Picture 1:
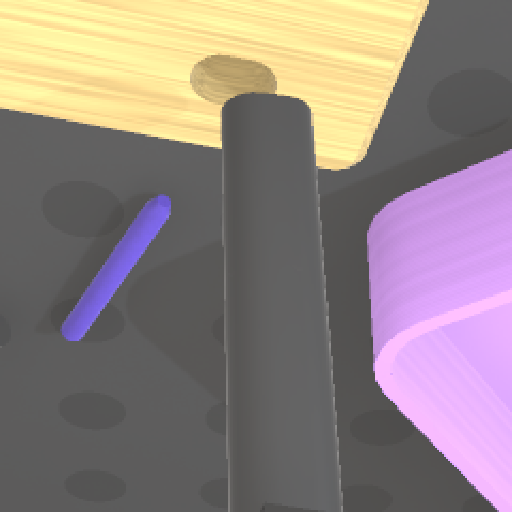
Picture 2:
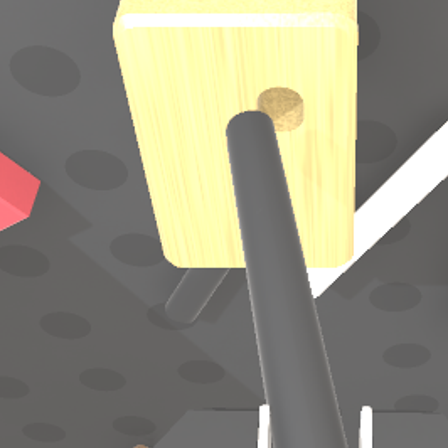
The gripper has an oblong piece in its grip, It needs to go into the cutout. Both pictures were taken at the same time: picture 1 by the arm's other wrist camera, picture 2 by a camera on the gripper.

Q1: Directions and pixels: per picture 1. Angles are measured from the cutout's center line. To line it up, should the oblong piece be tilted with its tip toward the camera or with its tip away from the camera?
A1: Tilt it 13° with its tip away from the camera.
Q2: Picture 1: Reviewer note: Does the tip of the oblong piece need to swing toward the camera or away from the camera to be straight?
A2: The tip needs to swing 13° away from the camera.
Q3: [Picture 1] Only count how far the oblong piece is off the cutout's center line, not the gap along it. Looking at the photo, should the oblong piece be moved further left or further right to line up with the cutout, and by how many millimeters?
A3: Further left, 3.2 mm
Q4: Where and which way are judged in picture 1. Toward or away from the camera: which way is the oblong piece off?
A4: Toward the camera
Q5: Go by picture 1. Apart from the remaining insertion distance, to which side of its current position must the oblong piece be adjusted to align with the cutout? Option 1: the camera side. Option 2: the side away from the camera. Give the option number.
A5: 2
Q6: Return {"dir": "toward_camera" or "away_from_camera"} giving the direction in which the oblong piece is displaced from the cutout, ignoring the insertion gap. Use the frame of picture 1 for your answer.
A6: {"dir": "toward_camera"}
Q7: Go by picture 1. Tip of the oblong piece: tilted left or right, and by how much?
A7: Left by 4°
